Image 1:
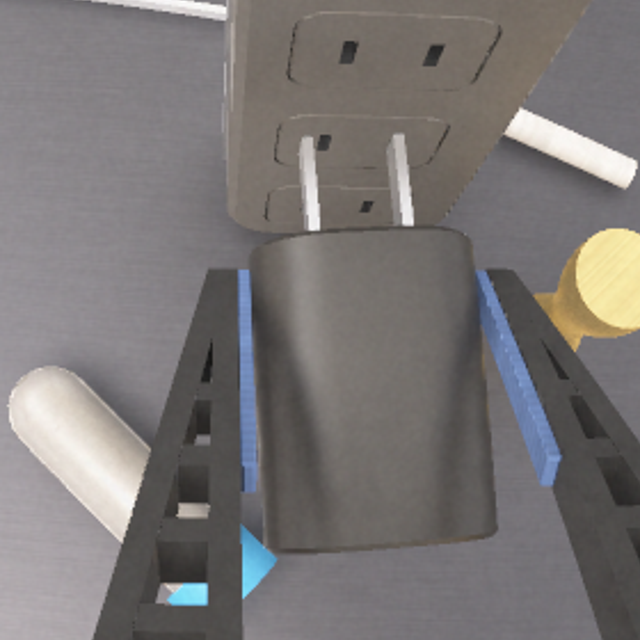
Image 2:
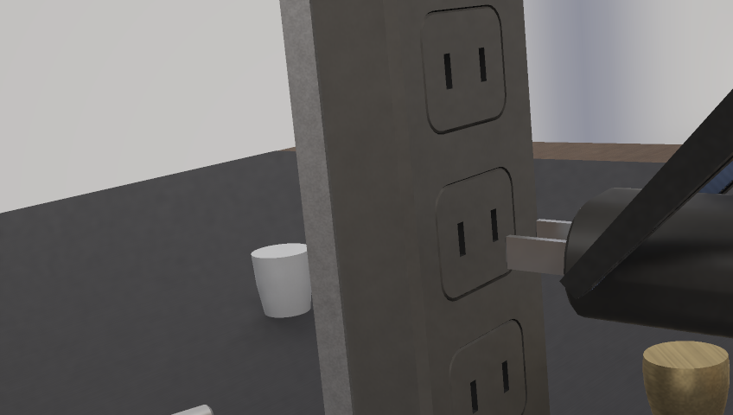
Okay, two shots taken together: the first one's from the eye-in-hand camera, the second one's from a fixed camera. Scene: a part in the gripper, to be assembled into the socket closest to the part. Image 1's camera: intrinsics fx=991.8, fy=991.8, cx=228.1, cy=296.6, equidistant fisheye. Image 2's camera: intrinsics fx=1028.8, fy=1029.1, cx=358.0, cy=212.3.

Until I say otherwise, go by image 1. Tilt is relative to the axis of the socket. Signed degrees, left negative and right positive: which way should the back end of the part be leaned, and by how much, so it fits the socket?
-2.7°
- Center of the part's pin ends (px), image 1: x=350, y=141
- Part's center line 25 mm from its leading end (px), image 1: x=365, y=316
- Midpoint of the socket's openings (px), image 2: x=478, y=232
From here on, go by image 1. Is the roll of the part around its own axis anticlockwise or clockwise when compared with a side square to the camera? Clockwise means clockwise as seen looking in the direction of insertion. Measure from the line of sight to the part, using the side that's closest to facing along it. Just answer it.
Clockwise
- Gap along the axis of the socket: 14.3 mm
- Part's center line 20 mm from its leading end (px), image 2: x=621, y=253
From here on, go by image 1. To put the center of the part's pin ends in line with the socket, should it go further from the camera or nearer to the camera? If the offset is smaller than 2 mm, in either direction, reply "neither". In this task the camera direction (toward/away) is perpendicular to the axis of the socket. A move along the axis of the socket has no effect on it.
neither
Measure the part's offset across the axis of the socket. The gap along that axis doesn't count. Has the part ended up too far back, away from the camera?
No
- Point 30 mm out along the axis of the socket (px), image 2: x=613, y=241
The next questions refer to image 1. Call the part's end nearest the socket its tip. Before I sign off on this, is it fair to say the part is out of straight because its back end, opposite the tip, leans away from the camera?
Yes
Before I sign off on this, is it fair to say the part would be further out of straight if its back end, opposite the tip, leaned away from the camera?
Yes
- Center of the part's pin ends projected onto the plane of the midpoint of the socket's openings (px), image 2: x=460, y=238
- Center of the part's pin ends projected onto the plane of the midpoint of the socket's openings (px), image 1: x=345, y=52
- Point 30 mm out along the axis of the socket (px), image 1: x=403, y=249
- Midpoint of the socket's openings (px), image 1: x=391, y=54
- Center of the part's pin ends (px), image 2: x=522, y=243
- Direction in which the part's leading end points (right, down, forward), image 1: [-0.05, -0.98, 0.21]
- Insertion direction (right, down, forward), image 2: [-0.78, -0.05, 0.63]
